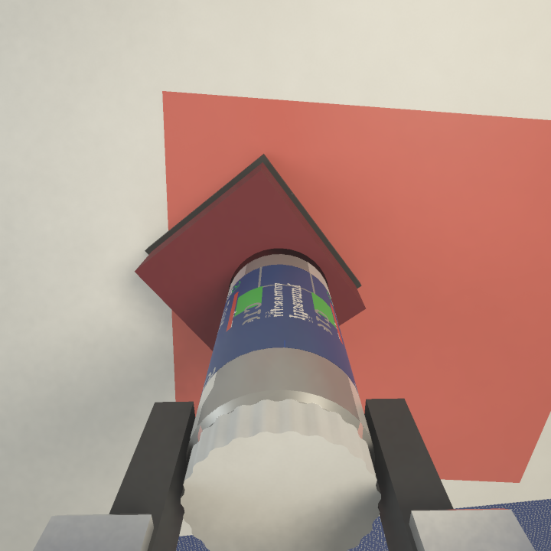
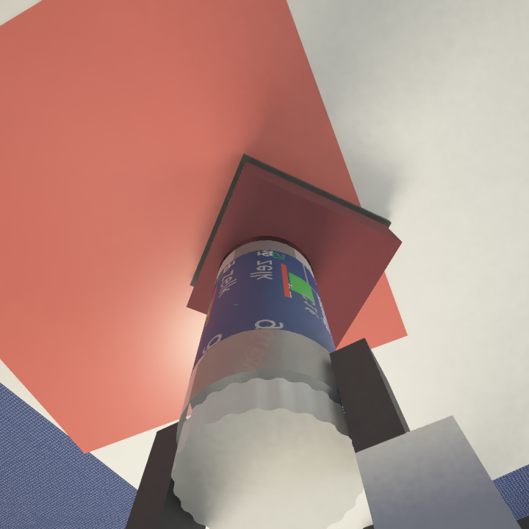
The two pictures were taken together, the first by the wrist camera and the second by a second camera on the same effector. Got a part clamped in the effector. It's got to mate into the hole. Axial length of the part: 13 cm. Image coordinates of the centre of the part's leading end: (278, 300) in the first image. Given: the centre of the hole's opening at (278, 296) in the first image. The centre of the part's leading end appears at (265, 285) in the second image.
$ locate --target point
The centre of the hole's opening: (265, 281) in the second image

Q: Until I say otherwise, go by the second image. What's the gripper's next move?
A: It's lined up and straight, so push it straight in.
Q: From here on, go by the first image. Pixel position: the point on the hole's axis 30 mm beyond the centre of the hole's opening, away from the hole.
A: (279, 320)
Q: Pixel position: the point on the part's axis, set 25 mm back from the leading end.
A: (279, 321)
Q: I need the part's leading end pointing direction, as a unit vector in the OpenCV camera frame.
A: [0.00, -0.40, 0.92]
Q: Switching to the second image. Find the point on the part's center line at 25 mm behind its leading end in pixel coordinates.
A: (265, 305)
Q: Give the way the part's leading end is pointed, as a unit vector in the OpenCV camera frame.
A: [-0.01, -0.40, 0.92]
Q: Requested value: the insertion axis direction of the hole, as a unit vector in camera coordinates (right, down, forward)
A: [-0.01, -0.40, 0.92]
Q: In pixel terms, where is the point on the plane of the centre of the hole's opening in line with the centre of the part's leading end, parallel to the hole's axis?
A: (265, 281)
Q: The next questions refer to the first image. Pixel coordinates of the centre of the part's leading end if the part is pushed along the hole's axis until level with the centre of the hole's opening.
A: (278, 296)
